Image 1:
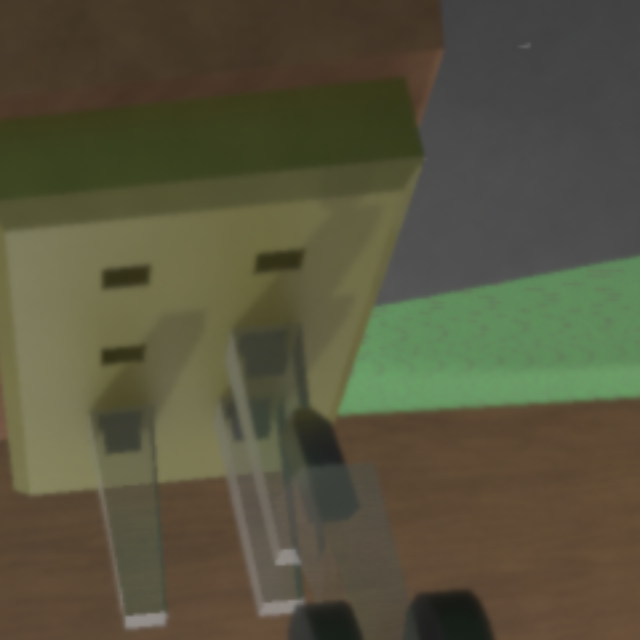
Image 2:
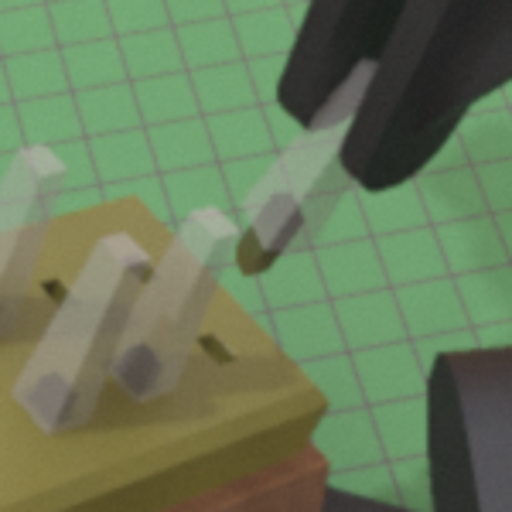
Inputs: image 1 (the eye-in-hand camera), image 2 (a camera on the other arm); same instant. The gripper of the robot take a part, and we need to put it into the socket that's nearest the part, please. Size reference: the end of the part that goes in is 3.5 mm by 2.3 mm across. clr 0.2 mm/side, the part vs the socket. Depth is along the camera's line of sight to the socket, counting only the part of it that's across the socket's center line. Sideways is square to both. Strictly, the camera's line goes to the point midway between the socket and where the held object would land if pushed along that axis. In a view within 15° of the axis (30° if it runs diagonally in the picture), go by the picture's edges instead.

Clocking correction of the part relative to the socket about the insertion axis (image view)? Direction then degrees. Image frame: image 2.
CCW 16.3 deg
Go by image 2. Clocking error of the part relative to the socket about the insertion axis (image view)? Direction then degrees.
CW 16.3 deg
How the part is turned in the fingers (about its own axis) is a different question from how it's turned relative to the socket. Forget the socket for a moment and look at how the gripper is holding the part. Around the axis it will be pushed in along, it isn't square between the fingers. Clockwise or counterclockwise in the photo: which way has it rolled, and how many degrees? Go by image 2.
clockwise, 16.3 degrees
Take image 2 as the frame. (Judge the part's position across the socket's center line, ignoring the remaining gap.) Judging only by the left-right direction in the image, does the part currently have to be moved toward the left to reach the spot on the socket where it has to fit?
No
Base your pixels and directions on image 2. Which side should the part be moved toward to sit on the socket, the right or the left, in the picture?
right
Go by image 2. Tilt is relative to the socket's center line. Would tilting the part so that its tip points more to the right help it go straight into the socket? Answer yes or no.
yes
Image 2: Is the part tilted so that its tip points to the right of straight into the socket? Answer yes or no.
no
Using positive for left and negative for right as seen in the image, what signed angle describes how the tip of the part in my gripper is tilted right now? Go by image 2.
6.4°
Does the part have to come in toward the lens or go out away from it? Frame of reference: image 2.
out
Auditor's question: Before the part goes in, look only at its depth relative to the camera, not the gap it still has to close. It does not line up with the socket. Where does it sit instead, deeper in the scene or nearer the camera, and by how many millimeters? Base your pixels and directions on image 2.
Nearer the camera, 3 mm
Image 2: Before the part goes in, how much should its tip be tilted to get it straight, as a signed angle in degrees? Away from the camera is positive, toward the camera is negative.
-3.4°
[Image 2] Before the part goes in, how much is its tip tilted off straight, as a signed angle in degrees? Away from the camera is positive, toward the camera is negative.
+3.4°
